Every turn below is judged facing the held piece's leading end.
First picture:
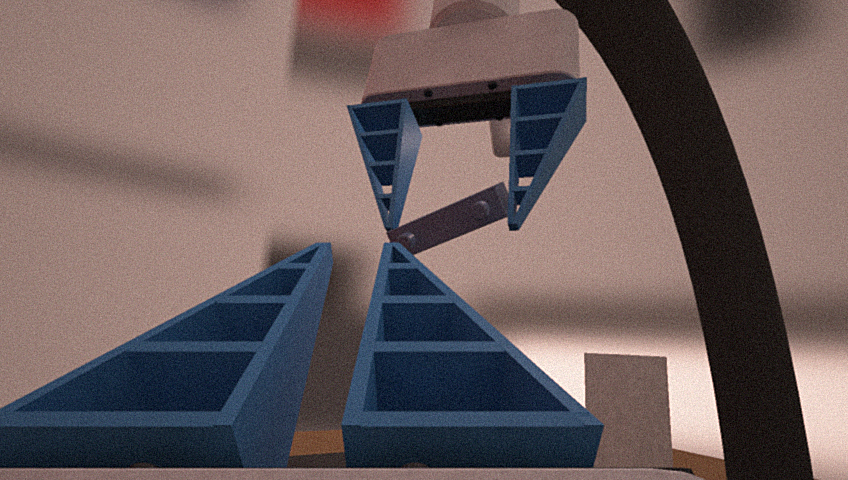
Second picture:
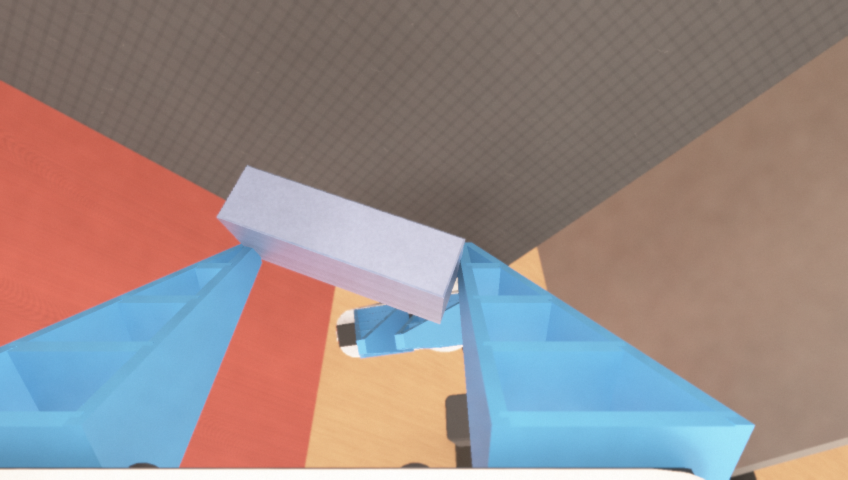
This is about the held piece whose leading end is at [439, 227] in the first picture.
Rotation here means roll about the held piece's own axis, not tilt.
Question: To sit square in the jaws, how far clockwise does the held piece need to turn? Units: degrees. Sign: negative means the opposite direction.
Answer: +20
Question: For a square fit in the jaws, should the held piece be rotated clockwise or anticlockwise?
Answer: Clockwise
